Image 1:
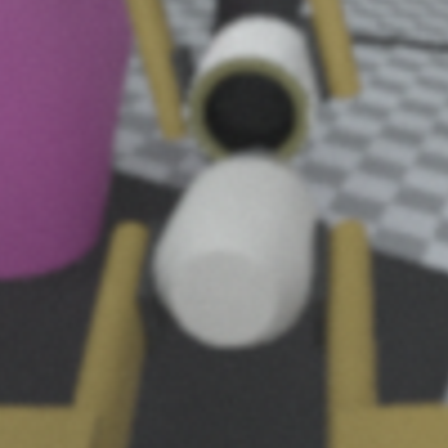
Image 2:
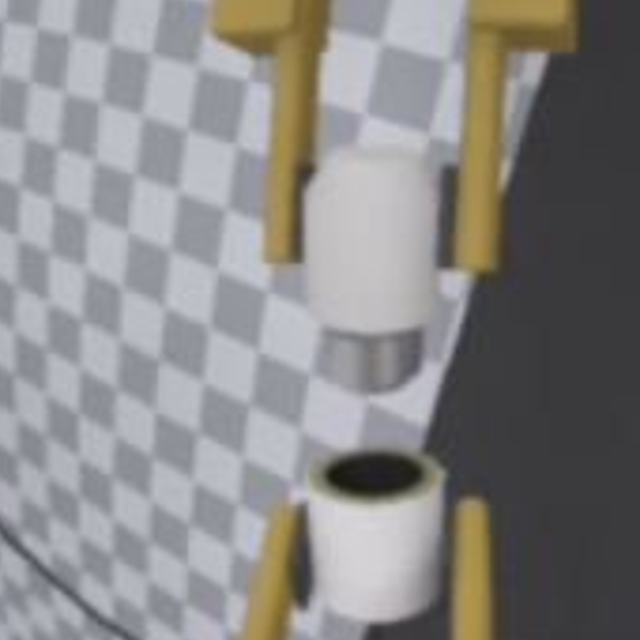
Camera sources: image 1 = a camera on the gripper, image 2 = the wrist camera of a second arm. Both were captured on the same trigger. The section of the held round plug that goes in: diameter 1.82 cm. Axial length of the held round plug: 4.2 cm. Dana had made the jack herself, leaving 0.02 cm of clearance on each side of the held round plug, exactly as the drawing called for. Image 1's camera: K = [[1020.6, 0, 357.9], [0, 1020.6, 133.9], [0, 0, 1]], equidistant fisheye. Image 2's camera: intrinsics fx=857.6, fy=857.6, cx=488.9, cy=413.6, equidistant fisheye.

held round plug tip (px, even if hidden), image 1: (260, 193)
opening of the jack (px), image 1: (249, 115)
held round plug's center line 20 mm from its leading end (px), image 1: (244, 238)
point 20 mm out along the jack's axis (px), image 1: (237, 158)
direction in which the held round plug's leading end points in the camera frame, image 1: [0.04, -0.31, 0.95]
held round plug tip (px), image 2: (373, 379)
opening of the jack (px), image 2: (374, 473)
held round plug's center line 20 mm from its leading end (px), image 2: (373, 275)
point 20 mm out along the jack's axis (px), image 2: (371, 368)
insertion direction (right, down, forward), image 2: [-0.03, 0.92, 0.38]
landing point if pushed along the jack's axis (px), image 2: (375, 450)
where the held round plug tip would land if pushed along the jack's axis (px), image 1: (267, 160)
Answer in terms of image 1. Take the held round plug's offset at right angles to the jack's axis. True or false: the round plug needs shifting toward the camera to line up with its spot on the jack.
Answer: True
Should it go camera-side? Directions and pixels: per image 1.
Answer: Yes.
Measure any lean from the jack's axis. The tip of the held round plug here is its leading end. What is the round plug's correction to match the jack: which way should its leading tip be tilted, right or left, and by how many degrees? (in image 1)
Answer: Left, 3 degrees
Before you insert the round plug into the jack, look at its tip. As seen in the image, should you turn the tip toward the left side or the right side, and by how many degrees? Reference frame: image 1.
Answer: The left side, 3 degrees
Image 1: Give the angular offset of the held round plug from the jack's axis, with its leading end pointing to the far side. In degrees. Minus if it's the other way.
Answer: +4
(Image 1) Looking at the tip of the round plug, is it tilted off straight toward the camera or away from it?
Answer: Away
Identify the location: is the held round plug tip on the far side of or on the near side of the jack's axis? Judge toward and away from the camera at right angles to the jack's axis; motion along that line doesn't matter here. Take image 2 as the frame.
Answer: far side
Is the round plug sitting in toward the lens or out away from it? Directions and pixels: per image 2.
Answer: out
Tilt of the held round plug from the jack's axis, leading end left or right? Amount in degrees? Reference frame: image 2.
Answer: 1° left
